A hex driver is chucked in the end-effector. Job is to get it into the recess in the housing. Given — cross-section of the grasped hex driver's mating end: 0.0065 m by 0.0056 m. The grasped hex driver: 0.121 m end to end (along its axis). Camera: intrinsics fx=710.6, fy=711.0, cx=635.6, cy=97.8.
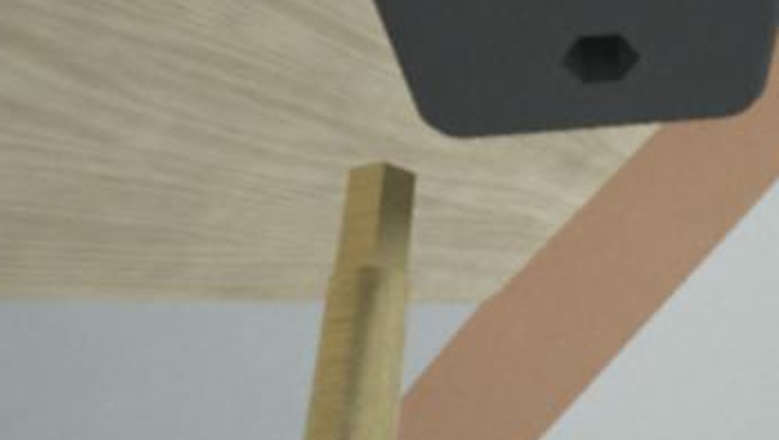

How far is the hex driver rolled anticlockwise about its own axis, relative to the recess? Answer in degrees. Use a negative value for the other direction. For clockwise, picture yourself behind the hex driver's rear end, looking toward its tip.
+11
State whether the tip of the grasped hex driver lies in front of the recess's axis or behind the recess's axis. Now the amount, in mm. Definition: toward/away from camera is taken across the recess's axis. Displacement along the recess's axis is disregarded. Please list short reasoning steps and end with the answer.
Tip at (383, 176), recess at (600, 59)
Gap along the axis ≈ 5.2 mm
Pushed straight in, it lands at (390, 130)
Its miss has a component of 77.8 px away from the viewer
Scale that way ≈ 6.83 px/mm
Offset = 77.8 / 6.83 = 11.4 mm
Answer: 11.4 mm behind
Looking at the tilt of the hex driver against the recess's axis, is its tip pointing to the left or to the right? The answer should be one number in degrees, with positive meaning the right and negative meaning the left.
-1
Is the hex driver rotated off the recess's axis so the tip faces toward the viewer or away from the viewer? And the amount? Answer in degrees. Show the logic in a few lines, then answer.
If it were straight, the hex driver would be seen about 58° from end-on
It's seen about 61° from end-on
Its rear end leans 61 - 58 = 3° away from the viewer, so its tip points toward the viewer
Answer: 3° toward
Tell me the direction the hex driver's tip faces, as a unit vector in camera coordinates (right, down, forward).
[-0.10, -0.81, 0.58]
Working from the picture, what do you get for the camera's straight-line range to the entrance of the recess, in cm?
6.3 cm
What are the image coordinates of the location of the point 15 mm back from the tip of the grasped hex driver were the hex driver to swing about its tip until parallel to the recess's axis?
(359, 339)
